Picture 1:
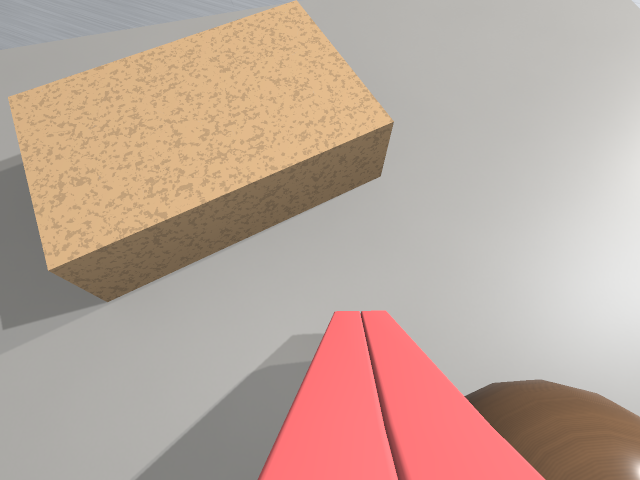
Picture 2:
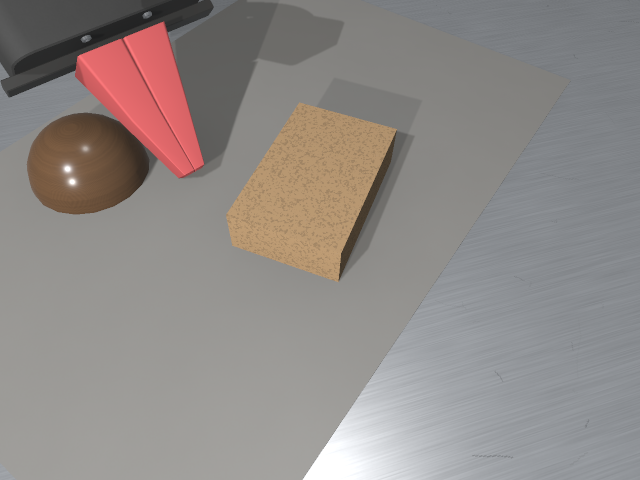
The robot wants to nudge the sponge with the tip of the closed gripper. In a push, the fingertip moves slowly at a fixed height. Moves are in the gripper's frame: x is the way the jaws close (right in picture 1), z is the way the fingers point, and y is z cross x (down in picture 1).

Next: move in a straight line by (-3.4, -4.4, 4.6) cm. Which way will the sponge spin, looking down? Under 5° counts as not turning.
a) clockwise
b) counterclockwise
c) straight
b
